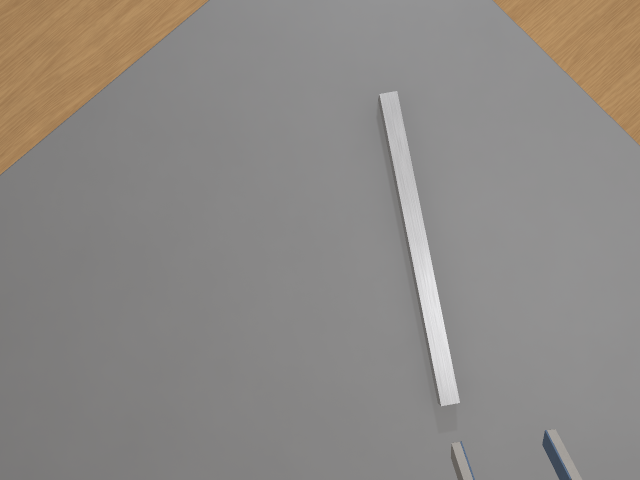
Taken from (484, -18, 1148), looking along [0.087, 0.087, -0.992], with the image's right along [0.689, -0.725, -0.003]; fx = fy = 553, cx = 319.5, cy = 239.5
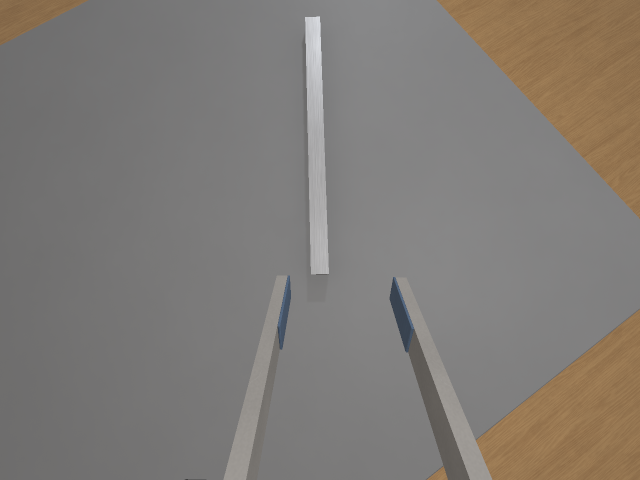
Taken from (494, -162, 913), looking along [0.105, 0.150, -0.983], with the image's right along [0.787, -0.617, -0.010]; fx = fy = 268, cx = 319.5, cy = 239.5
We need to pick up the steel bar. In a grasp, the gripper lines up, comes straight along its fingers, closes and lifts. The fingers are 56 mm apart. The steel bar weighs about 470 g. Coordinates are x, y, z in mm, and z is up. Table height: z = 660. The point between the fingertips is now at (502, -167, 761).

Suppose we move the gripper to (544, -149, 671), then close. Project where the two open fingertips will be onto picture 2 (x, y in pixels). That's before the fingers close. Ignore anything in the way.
(326, 242) and (387, 243)

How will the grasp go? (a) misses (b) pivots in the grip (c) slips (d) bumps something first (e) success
d

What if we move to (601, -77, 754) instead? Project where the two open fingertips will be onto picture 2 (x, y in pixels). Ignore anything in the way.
(328, 88) and (411, 89)

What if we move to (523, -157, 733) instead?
(310, 255) and (393, 256)

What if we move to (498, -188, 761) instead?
(306, 321) and (409, 323)

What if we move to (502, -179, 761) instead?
(302, 302) and (404, 304)

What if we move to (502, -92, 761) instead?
(215, 186) and (308, 187)

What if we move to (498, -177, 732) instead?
(299, 303) and (384, 304)

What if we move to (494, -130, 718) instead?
(257, 253) and (334, 254)

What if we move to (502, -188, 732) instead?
(314, 311) and (400, 313)
